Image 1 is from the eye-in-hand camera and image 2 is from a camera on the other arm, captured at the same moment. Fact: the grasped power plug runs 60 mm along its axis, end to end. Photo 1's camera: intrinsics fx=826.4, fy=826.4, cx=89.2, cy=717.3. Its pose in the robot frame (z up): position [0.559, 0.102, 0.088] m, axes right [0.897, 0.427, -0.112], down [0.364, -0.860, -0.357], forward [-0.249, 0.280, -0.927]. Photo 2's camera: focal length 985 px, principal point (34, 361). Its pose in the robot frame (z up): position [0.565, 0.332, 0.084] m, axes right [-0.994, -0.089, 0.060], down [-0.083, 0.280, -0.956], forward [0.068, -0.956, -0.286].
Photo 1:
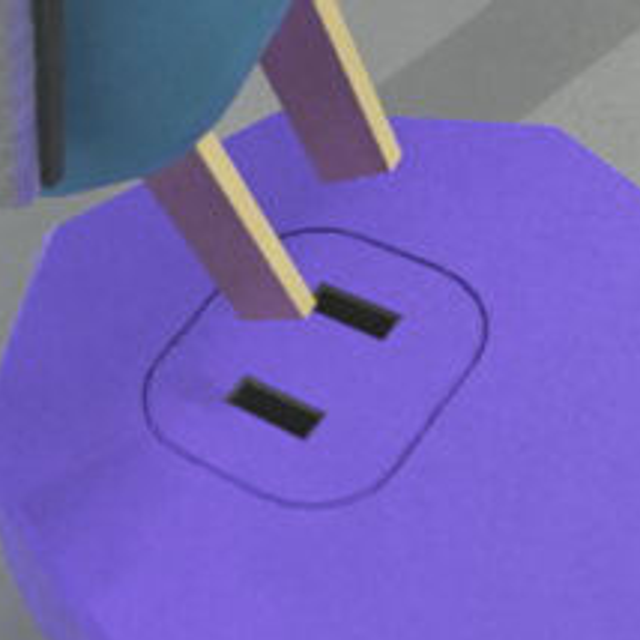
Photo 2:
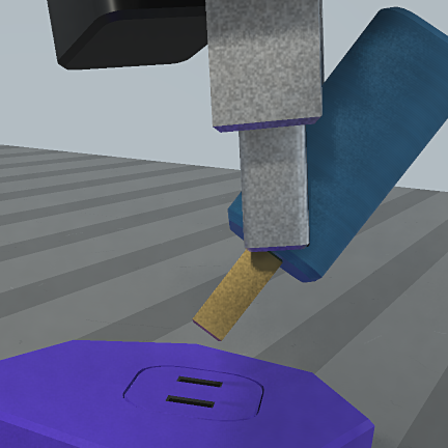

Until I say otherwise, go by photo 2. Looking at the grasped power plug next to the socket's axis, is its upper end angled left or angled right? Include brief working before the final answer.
Tip at (206, 331)
50 mm back along its center line: (386, 100)
If it were straight, that would be at (240, 40)
The difference has a component of 157.4 px right
At about 6.09 px/mm, that's 157.4 / 6.09 = 25.8 mm
Its upper end leans asin(25.8 / 50) = 31° that way, so its tip points left
So: Right
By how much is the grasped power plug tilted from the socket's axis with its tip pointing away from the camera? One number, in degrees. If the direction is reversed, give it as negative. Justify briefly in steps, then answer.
If it were straight, the grasped power plug would be seen about 76° from end-on
It's seen about 88° from end-on
Its upper end leans 88 - 76 = 12° away from the camera, so its tip points towards the camera
So: -12
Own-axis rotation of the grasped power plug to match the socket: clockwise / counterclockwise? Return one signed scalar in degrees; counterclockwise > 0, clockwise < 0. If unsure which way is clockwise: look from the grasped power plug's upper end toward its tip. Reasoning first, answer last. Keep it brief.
Across its tip, its midline runs from (192, 320) to (220, 341)
Matched to the socket, that would run from (192, 320) to (220, 341)
So it's rolled about 0°
So: 0
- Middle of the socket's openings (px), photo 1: (313, 357)
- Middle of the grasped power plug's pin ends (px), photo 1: (321, 244)
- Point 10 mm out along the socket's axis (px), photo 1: (331, 259)
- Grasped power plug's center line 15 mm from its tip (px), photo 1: (218, 62)
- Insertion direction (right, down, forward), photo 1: [0.11, 0.36, 0.93]
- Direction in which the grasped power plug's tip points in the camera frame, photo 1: [0.63, 0.38, 0.68]
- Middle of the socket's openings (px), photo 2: (195, 391)
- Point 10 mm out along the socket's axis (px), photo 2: (201, 338)
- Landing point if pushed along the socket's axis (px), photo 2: (200, 391)
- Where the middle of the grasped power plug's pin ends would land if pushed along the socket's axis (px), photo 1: (302, 358)
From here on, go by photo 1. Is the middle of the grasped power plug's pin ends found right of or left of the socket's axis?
Left
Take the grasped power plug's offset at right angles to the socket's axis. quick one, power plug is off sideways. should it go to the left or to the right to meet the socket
to the right
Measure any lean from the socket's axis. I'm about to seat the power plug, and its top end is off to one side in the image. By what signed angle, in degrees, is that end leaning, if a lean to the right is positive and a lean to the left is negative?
-33°
